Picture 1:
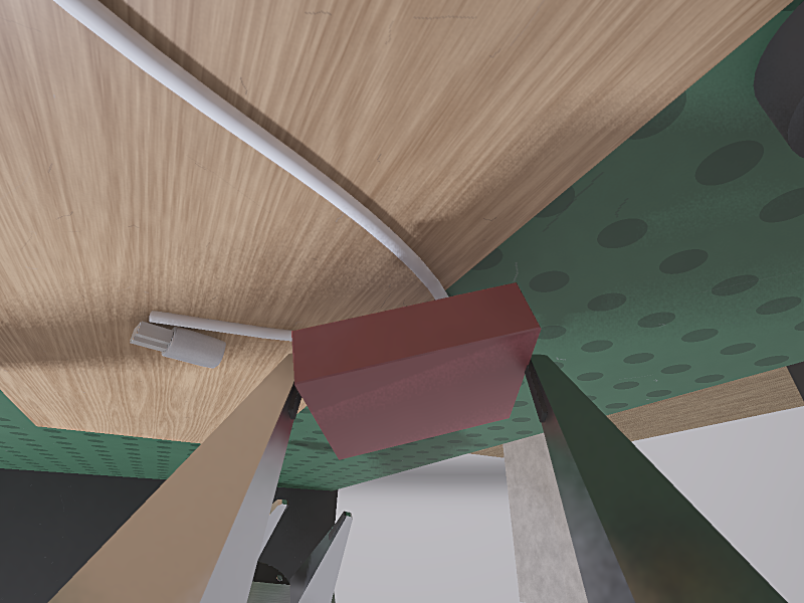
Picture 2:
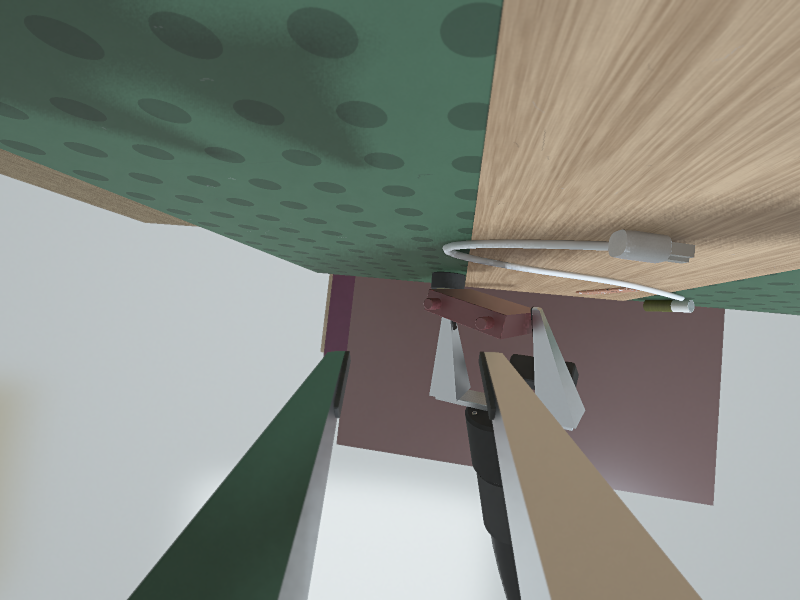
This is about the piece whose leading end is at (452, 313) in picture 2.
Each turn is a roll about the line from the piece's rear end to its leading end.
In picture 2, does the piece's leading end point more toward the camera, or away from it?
Toward
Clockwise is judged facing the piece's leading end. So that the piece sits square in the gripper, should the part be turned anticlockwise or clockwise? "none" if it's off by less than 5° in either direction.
Anticlockwise
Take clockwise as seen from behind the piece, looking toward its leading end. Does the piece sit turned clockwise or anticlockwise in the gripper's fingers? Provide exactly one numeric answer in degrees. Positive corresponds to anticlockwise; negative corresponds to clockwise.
14
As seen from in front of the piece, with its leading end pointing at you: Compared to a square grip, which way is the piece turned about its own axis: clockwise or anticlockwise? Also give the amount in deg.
Clockwise, 14°
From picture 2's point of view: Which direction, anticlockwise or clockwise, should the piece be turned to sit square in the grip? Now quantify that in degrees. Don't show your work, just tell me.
Anticlockwise, 14°
